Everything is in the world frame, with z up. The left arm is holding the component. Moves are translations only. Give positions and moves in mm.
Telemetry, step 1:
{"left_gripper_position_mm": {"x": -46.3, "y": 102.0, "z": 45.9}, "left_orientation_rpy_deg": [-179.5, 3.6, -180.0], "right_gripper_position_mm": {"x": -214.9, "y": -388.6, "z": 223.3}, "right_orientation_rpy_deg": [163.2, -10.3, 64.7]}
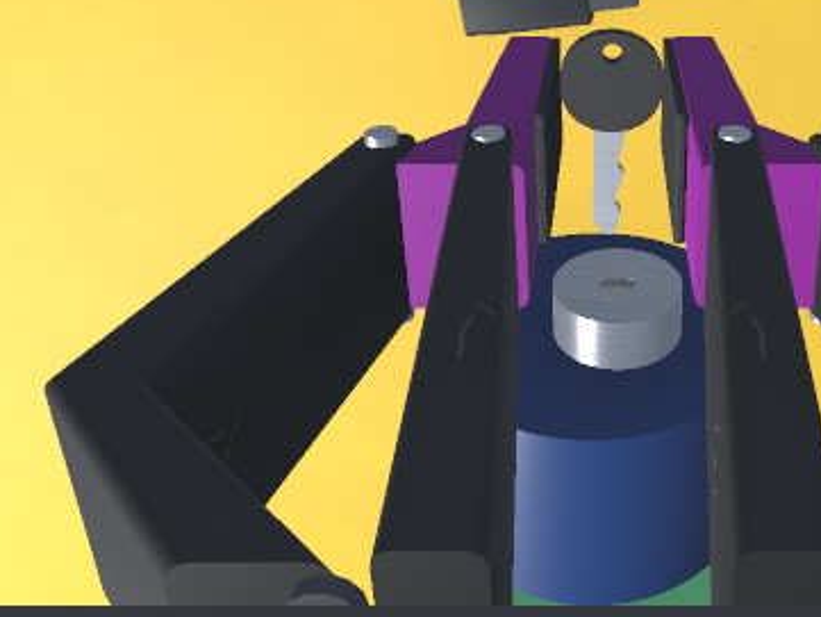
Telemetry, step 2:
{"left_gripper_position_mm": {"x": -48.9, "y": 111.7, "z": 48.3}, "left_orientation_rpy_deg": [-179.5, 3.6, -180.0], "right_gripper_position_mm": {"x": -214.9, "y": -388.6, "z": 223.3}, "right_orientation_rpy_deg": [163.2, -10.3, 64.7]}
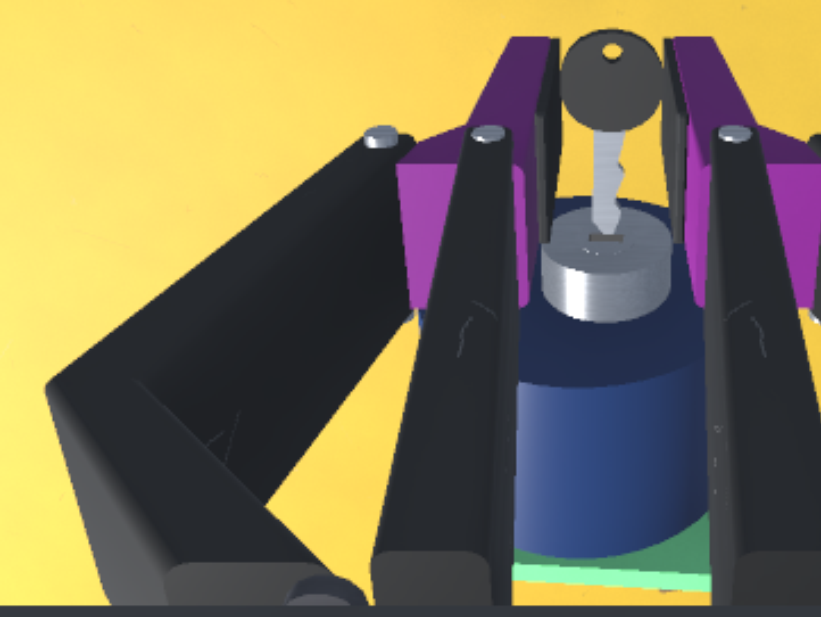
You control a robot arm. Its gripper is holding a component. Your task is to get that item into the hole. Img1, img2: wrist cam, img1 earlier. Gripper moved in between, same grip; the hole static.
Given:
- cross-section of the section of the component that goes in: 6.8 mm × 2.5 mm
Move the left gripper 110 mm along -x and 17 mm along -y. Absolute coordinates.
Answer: {"x": -158.9, "y": 94.7, "z": 48.3}
